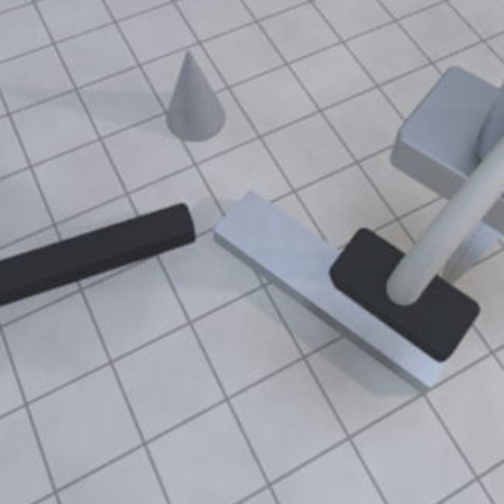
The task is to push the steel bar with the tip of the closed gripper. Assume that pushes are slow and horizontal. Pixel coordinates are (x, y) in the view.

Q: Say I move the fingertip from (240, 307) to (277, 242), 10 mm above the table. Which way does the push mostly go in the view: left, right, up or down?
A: up

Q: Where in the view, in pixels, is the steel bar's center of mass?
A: (331, 285)

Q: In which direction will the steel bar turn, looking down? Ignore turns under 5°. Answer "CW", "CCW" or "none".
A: CW
